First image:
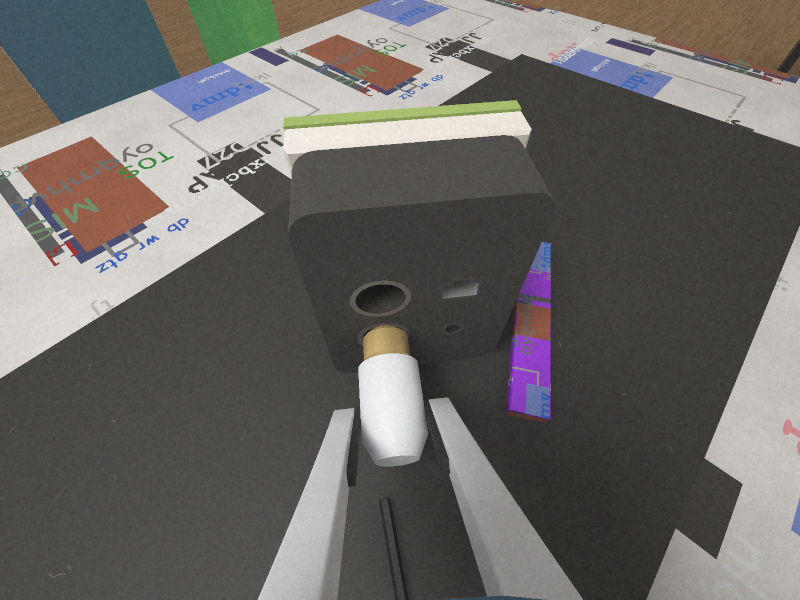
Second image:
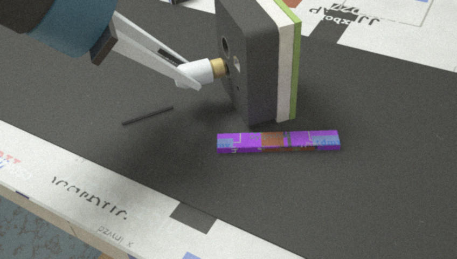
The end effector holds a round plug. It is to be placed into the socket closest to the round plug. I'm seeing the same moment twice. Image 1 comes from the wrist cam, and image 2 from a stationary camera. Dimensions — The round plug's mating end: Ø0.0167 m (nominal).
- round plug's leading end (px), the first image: (384, 333)
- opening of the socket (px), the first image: (383, 336)
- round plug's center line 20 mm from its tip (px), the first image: (389, 383)
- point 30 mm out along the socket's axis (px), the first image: (392, 411)
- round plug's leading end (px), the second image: (224, 66)
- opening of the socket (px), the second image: (227, 71)
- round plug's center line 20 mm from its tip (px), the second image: (203, 71)
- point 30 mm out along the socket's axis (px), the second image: (195, 79)
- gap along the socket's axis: 2.0 mm
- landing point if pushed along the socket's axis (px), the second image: (226, 66)
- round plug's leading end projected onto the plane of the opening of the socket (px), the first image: (384, 328)

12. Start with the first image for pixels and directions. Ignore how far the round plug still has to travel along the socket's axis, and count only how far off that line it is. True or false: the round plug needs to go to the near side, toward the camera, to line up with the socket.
False

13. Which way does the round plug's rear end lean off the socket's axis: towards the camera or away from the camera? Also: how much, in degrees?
0°

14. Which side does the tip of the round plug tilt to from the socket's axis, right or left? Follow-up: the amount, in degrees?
1° right

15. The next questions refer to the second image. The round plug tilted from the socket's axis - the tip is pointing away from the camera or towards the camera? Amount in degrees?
1° towards

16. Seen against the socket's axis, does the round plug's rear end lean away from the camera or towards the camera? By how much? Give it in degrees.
1° away
